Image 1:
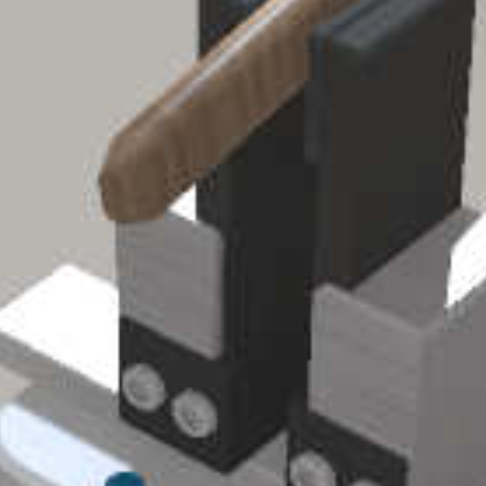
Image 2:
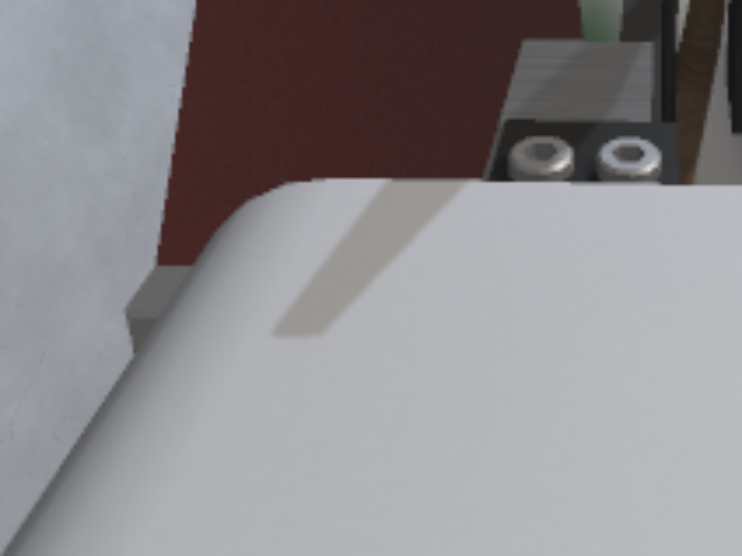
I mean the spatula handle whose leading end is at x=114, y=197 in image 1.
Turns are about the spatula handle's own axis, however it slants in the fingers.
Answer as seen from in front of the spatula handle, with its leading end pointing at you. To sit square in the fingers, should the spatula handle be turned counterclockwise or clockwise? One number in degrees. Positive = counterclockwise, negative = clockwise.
-10
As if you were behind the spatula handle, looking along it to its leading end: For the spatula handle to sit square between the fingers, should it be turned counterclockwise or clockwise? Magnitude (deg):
10° counterclockwise
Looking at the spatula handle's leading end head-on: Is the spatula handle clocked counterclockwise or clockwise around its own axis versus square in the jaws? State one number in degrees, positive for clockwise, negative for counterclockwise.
-10
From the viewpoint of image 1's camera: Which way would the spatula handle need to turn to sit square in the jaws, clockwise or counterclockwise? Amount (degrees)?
10° clockwise
